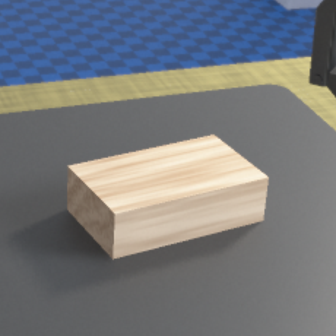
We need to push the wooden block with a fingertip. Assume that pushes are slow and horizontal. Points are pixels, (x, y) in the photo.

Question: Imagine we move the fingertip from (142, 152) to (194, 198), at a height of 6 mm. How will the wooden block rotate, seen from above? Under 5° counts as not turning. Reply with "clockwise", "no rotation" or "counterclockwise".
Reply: clockwise
